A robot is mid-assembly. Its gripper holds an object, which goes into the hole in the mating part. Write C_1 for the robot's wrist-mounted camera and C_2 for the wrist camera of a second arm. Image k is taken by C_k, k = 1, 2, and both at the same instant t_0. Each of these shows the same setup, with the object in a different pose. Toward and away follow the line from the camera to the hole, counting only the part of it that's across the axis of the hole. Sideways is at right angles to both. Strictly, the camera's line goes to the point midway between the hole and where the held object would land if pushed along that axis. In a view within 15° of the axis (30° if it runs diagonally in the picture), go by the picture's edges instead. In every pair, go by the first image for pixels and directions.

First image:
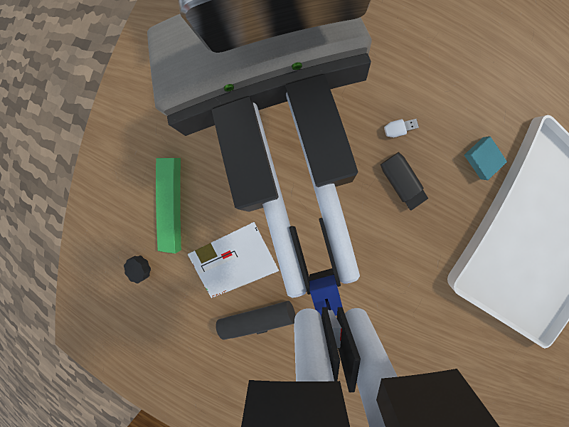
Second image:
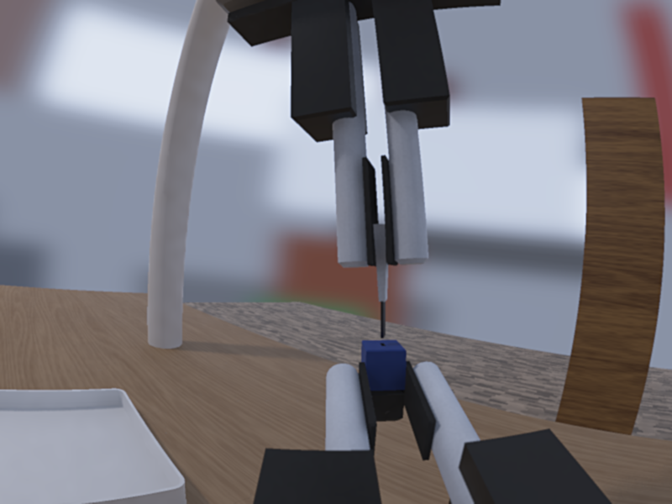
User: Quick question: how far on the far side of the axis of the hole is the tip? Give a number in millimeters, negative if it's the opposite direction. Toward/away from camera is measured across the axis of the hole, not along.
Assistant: 0.0

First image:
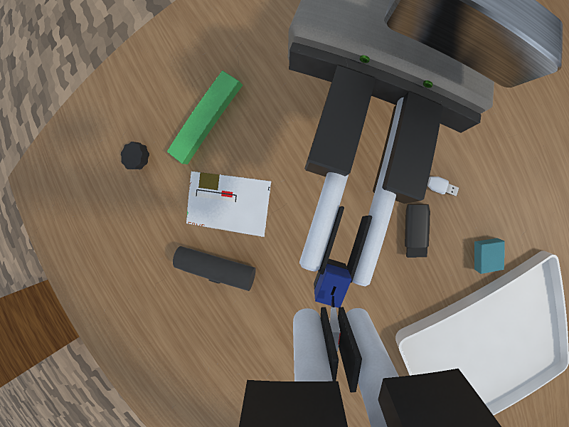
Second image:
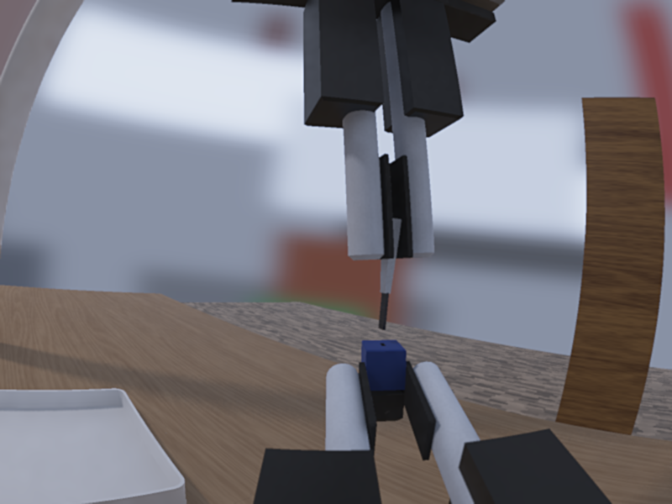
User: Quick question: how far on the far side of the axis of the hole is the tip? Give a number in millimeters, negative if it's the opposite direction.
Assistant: 2.1

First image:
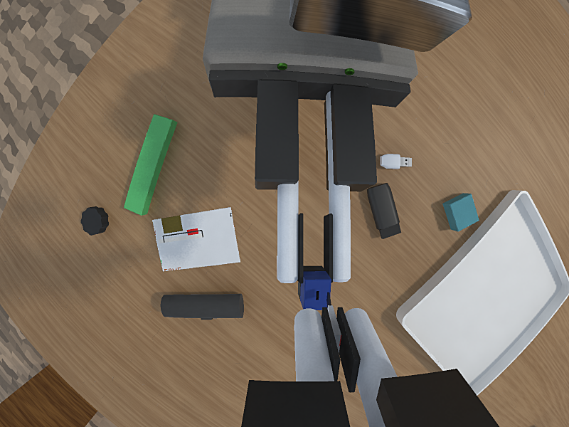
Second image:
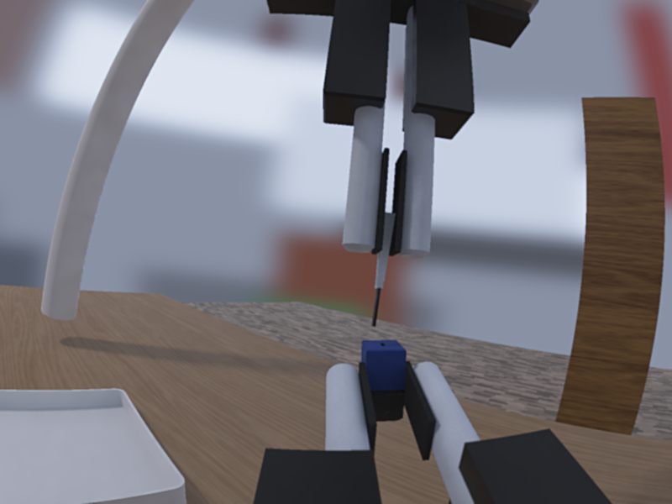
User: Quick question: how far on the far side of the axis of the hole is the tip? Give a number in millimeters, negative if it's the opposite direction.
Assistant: -0.2
